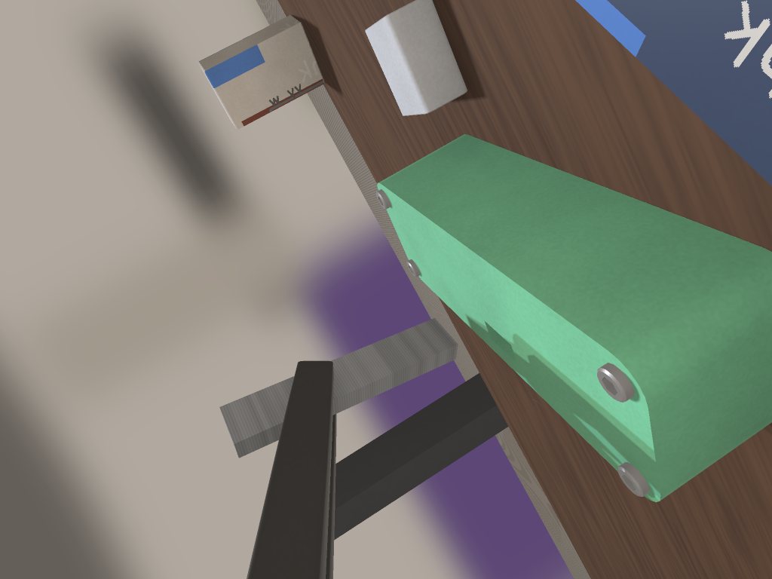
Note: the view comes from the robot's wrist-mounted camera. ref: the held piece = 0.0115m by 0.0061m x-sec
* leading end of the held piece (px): (445, 338)
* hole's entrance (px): (500, 341)
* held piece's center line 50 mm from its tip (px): (276, 411)
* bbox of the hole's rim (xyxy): [484, 320, 517, 363]
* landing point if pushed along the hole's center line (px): (469, 323)

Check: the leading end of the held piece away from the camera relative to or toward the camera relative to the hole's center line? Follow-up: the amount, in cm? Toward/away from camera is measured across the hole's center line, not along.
away, 1.85 cm

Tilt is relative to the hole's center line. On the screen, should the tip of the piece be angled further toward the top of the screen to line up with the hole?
Yes

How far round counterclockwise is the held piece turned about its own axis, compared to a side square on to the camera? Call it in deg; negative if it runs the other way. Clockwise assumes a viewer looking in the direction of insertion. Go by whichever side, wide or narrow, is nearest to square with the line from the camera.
35.7

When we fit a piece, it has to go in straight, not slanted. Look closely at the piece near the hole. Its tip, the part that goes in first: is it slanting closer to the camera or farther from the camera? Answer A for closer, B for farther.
B

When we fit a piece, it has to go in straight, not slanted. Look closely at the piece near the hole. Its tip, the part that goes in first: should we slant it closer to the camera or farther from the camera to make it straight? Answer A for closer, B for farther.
A

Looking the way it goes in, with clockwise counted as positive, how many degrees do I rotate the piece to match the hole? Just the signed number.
-14.7

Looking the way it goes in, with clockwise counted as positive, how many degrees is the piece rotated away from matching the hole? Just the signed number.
+14.7
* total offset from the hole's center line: 2.02 cm
